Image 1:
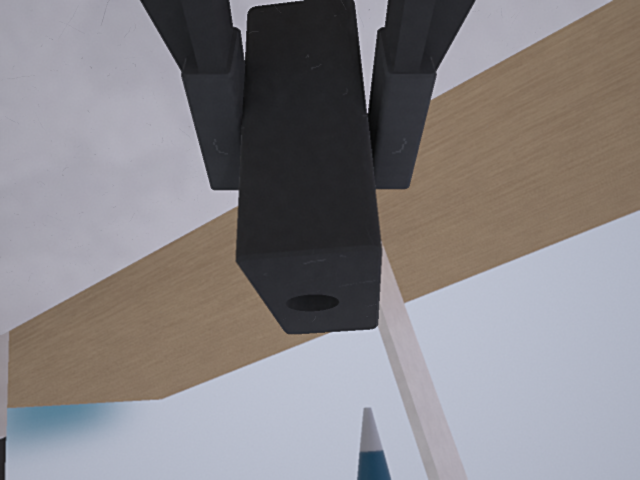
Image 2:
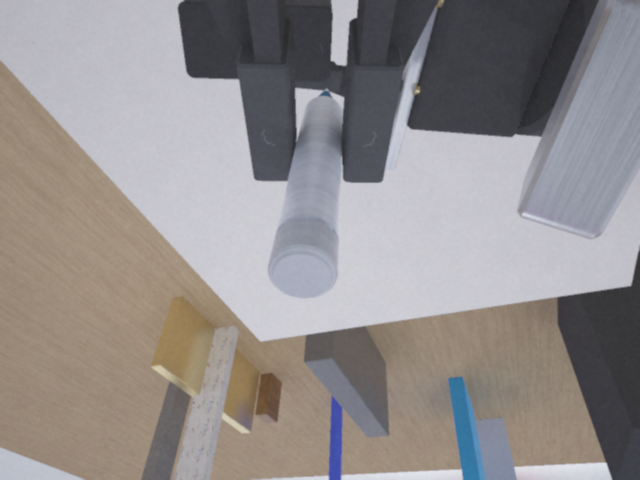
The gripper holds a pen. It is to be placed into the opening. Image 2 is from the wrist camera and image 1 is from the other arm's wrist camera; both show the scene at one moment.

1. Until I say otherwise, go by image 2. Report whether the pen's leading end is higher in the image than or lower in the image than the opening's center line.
Lower

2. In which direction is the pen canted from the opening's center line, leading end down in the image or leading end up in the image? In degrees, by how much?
Up, 1°

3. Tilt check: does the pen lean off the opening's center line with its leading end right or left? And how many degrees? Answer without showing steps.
Right, 3°

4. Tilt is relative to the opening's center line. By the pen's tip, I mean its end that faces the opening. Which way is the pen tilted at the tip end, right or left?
Right

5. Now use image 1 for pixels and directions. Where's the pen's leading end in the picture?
[367, 407]

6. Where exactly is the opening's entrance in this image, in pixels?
[312, 303]

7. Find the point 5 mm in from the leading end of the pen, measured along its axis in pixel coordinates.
[371, 447]

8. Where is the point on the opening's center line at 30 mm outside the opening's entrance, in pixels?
[317, 462]

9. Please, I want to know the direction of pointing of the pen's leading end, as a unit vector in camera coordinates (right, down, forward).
[-0.06, -0.92, 0.40]

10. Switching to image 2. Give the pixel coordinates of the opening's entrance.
[256, 37]

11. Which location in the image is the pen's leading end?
[326, 90]

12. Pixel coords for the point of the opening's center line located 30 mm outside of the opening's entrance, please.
[244, 60]

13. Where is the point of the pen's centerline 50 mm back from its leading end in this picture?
[317, 163]

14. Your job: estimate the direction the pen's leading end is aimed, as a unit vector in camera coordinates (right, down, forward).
[0.05, -0.59, 0.81]

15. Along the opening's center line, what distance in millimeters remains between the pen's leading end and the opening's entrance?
23.3 mm

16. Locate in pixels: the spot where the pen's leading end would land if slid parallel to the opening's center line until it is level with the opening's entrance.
[326, 70]

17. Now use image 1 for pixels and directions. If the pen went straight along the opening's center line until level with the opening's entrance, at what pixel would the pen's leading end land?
[354, 254]
